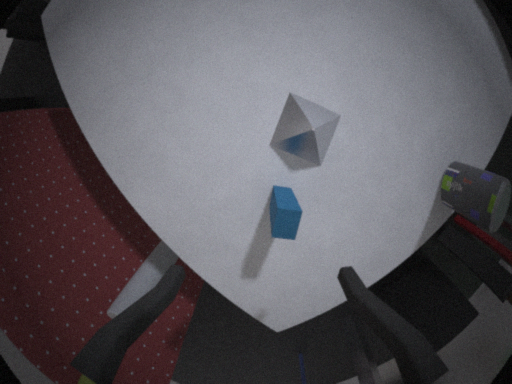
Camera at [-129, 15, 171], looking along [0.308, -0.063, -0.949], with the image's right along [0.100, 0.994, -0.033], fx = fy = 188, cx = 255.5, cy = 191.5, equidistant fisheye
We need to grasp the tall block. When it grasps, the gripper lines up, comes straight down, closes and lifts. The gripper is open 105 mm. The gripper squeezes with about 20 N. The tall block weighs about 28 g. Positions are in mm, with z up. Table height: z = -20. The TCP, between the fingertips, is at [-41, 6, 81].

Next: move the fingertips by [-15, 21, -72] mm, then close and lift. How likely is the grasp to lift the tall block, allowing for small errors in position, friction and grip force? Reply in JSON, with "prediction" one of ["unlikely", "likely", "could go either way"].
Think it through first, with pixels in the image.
Open fingertips: [227, 208] and [335, 208]
Their height above the table: 29 mm
Way in: clear.
The fingers overlap it by 33 mm from their tips.
Width at the pads: 20 mm
Once gripped, the pads press on it about 5° from head-on.
Weight: about 28 g
Center of mass: [282, 209], 1 mm horizontally from the middle of where it's gripped
The pads can hold that.
Answer: {"prediction": "likely"}

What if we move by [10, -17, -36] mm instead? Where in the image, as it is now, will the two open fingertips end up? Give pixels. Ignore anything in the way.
[184, 253] and [304, 256]

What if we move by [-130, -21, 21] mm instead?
[92, 74] and [313, 37]

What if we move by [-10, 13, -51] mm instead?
[214, 224] and [333, 224]

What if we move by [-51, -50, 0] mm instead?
[107, 207] and [257, 214]

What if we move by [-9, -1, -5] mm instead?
[182, 257] and [336, 259]

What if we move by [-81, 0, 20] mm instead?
[128, 157] and [369, 155]
